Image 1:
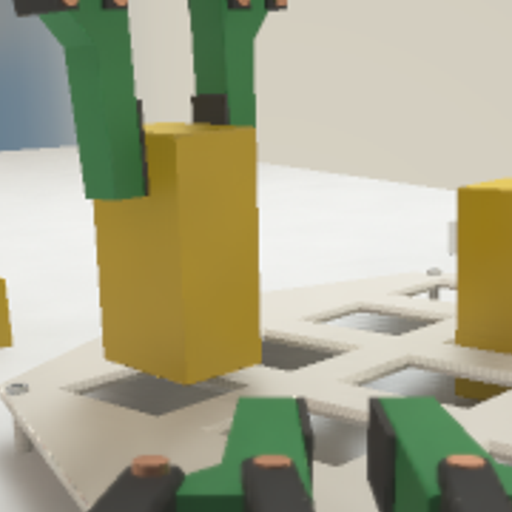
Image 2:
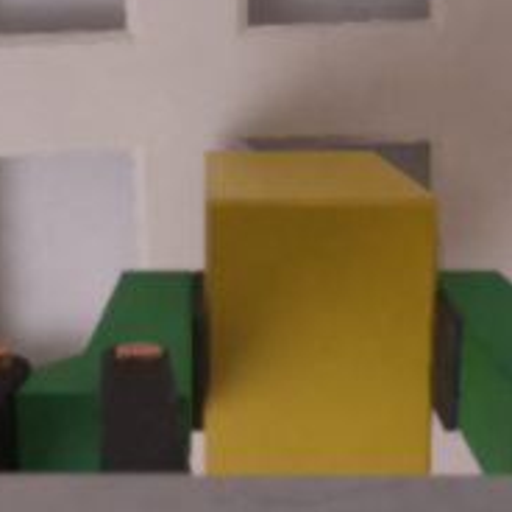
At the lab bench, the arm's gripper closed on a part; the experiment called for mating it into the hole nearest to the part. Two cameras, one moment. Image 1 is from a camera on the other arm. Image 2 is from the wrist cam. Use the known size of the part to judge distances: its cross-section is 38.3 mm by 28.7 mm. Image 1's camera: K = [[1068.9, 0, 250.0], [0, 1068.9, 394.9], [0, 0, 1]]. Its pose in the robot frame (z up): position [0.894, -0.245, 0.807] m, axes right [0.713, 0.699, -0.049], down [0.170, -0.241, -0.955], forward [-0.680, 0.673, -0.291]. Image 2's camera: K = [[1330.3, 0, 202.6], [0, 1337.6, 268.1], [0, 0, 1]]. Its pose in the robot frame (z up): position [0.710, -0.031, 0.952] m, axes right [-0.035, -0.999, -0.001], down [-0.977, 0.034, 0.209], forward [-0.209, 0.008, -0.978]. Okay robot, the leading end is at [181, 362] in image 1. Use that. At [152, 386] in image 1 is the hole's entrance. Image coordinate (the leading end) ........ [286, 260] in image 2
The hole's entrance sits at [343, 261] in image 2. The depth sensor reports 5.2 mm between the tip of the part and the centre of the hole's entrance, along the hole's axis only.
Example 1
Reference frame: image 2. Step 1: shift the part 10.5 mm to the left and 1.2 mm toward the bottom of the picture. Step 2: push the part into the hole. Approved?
Not yet. That move goes the wrong way. Tilt the part's back end 2 degrees toward the bottom of the picture, pivoting on its leading end. Twist it 2 degrees anticlockwise, as seen from its back end. Move the part 10.5 mm to the right and 1.2 mm toward the bottom of the picture. Then push it straight in.
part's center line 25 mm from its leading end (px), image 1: [177, 279]
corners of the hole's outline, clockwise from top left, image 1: [66, 387], [148, 364], [241, 385], [157, 413]
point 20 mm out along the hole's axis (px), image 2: [356, 286]
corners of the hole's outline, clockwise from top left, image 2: [251, 149], [432, 142], [432, 370], [257, 376]
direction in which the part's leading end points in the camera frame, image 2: [0.00, -0.17, 0.98]
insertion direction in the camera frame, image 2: [0.00, -0.21, 0.98]
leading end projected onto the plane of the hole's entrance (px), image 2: [285, 254]
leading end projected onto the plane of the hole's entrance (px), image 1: [183, 379]
